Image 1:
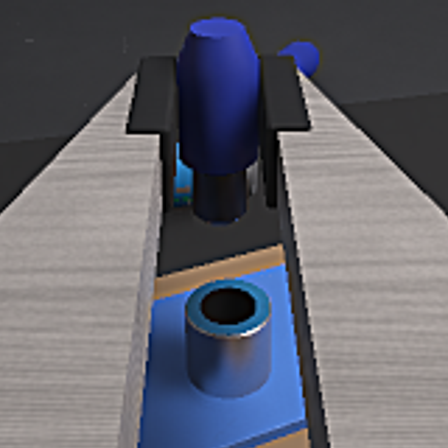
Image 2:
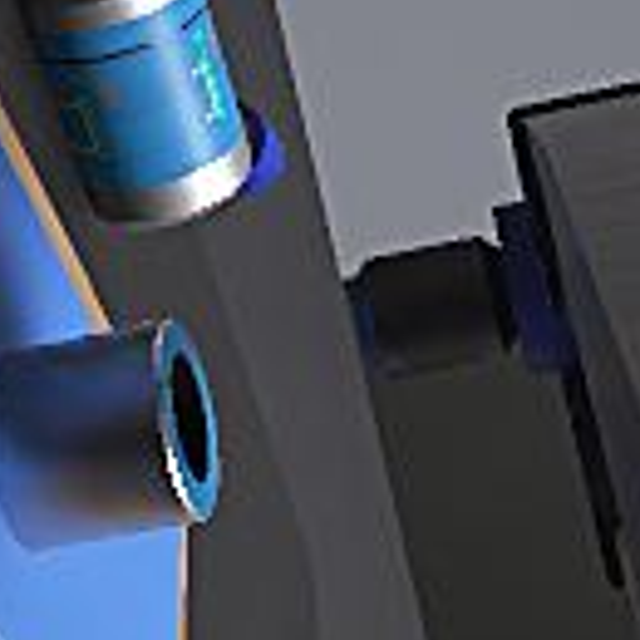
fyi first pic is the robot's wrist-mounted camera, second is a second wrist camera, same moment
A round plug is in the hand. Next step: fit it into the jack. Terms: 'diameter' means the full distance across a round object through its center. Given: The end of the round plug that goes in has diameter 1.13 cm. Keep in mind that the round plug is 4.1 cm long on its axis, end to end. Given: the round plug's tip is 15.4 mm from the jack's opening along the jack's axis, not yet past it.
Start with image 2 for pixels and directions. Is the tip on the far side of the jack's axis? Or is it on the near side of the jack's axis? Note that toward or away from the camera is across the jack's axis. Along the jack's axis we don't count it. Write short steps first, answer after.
Image 2: tip at x=361, y=322, jack at x=190, y=417
Image 1: tip at x=219, y=214, jack at x=228, y=305
Let g be the gap along the axis, d the offset away from image 2's camera, and s the offset downward in image 2
s ≈ -5.2 mm
In image 2 it looks 16.7 mm out along the axis: 0.97 g + 0.24 d = 16.7
In image 1 it looks -1.5 mm across the axis (right is positive): 0.42 d + 0.91 s = -1.5
Solving: g = 15.3 mm, d = 7.7 mm
=> Far side
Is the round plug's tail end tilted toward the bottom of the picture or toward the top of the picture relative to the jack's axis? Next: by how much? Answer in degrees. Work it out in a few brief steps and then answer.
Tip at x=361, y=322
10 mm back along its center line: x=467, y=300
If it were straight, that would be at x=467, y=300
The difference has a component of 0.0 px toward the top of the picture
At about 10.96 px/mm, that's 0.0 / 10.96 = 0.0 mm
Its tail end leans asin(0.0 / 10) = 0° that way
=> 0°
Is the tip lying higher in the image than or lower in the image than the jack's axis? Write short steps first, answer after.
Tip at x=361, y=322, jack at x=190, y=417
Gap along the axis ≈ 15.4 mm
Pushed straight in, it lands at x=199, y=356
Its miss has a component of 58.3 px toward the top of the picture
Scale that way ≈ 11.21 px/mm
Offset = 58.3 / 11.21 = 5.2 mm
=> Higher
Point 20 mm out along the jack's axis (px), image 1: x=227, y=220
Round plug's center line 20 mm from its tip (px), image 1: x=218, y=127
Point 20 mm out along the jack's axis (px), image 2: x=414, y=371
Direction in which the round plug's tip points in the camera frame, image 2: [-0.98, 0.21, 0.05]
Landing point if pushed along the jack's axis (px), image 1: x=220, y=277
